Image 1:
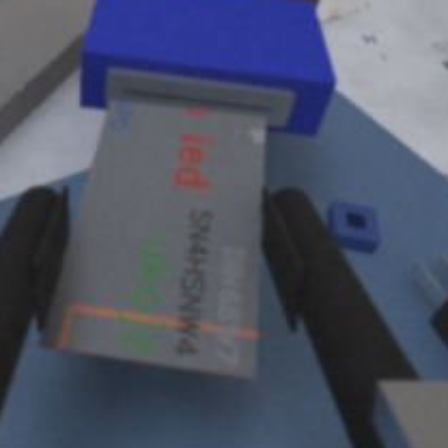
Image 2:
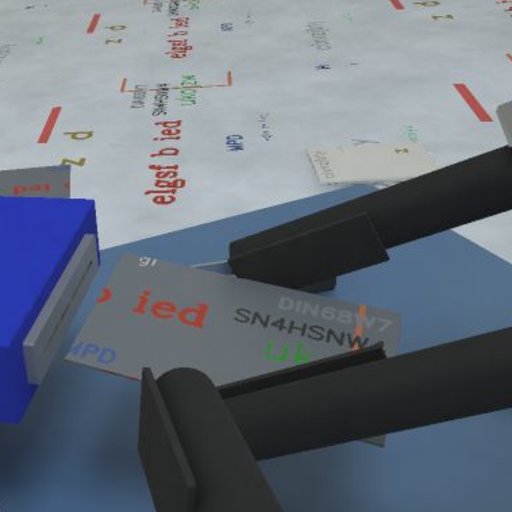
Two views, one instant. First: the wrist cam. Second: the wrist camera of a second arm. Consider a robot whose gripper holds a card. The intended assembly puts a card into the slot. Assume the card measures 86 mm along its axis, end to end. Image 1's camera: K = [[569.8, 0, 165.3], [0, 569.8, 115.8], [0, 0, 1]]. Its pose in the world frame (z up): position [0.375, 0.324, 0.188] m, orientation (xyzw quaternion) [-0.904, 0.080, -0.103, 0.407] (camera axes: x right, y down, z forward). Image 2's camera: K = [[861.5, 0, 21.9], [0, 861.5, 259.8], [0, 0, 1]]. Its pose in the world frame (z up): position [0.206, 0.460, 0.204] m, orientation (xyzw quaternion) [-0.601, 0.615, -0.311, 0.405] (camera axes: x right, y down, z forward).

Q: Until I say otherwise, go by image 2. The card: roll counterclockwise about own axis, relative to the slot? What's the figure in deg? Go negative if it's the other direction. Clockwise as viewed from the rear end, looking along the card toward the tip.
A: 6
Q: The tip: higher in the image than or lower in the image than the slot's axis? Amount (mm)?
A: Higher, 1 mm
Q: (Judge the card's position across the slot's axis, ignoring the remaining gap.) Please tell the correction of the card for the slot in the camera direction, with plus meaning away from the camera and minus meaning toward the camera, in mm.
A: +6 mm
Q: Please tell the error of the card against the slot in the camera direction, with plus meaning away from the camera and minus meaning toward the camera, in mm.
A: -6 mm
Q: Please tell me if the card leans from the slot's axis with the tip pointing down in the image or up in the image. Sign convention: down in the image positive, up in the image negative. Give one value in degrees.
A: -9
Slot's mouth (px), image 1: x=198, y=100
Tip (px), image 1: x=187, y=108
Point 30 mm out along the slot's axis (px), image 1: x=197, y=158
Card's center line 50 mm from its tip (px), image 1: x=166, y=234
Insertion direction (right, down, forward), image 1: [0.05, -0.65, 0.76]
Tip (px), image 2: x=95, y=302
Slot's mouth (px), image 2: x=69, y=303
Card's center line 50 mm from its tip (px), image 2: x=260, y=342
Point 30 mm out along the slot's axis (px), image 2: x=163, y=310
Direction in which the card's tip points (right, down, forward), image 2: [-0.92, -0.21, 0.34]
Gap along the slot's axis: 10 mm
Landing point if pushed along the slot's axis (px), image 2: x=64, y=300
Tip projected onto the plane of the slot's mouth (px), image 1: x=187, y=90
